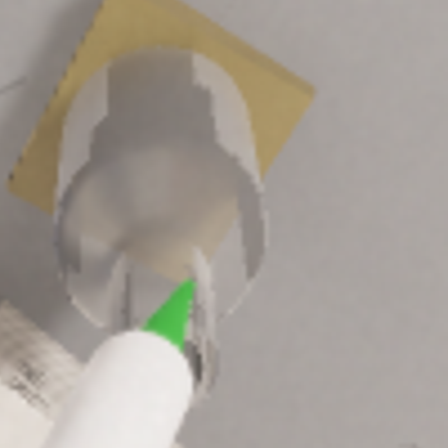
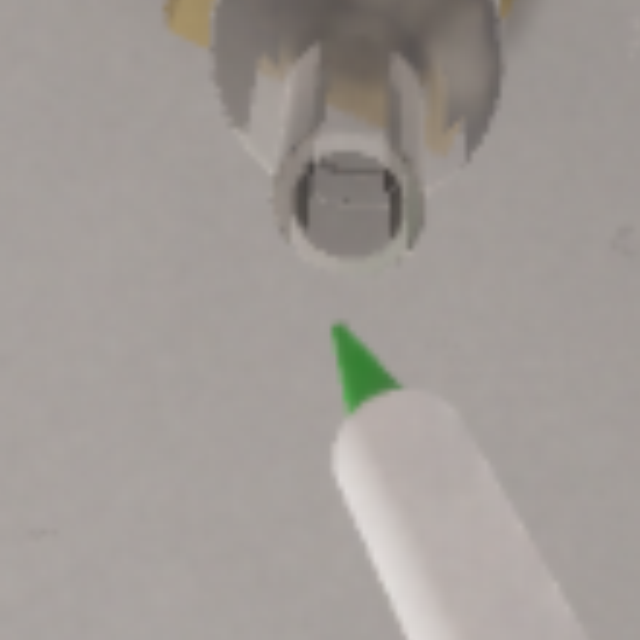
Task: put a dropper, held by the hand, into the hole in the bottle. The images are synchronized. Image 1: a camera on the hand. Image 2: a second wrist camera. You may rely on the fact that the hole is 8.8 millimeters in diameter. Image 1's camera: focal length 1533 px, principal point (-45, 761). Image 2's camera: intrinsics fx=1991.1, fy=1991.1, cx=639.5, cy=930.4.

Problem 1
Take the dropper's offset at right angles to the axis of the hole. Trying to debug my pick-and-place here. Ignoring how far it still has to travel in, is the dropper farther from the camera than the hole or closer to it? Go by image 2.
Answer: Farther

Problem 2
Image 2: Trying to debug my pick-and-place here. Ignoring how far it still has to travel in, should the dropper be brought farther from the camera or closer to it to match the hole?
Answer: Closer

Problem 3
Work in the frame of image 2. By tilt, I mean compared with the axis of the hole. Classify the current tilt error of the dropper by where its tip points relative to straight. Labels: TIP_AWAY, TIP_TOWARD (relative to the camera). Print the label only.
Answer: TIP_AWAY

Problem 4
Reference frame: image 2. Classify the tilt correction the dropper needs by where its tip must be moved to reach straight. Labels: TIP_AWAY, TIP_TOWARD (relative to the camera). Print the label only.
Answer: TIP_TOWARD

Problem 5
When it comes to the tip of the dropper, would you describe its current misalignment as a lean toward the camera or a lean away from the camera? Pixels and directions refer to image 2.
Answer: Away

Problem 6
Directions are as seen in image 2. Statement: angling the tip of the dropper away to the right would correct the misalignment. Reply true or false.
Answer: true

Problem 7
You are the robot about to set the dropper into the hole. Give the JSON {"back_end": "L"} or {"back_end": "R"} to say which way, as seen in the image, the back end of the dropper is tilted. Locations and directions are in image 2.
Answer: {"back_end": "R"}
